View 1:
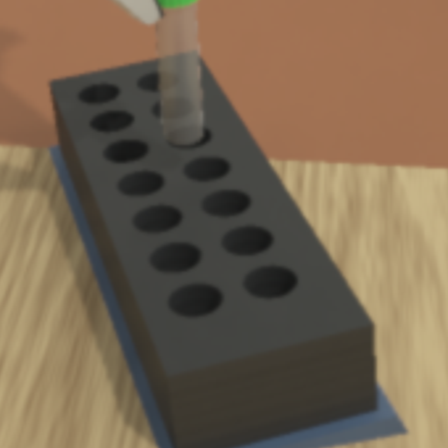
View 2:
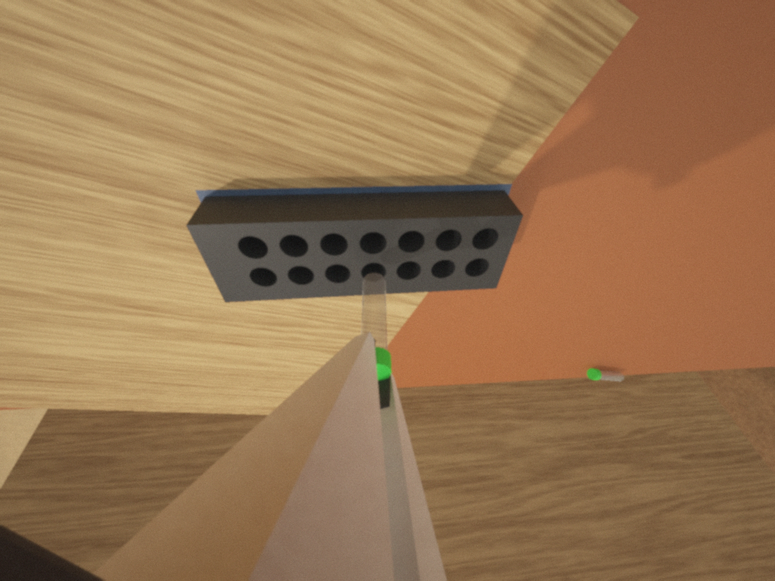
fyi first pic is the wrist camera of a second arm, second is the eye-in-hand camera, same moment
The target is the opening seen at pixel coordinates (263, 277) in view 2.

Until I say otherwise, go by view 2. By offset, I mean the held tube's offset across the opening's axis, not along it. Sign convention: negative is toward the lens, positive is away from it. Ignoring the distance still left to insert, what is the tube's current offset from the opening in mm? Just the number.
-13.1
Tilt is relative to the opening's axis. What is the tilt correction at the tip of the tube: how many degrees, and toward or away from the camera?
2° away from the camera
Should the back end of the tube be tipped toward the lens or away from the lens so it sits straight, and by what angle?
Toward the lens, 2°
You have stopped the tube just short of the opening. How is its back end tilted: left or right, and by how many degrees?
Left, 3°
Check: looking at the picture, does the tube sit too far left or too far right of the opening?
Too far right
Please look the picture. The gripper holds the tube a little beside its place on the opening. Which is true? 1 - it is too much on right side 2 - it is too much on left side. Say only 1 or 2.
1
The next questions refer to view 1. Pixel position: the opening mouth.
[270, 281]
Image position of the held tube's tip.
[183, 135]
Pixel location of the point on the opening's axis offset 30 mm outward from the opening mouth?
[259, 143]
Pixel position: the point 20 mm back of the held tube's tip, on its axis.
[178, 52]
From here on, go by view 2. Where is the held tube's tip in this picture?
[374, 280]
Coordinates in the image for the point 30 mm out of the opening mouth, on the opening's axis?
[245, 338]
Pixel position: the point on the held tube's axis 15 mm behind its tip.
[374, 310]
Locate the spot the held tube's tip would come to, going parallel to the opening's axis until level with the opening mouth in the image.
[372, 264]
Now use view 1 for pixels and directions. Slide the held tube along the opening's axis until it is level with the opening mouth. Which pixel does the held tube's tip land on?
[187, 173]
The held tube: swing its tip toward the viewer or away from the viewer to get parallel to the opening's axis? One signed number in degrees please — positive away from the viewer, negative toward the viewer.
-3
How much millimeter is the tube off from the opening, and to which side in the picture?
14.2 mm to the left
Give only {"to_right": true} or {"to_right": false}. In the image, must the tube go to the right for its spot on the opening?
{"to_right": true}
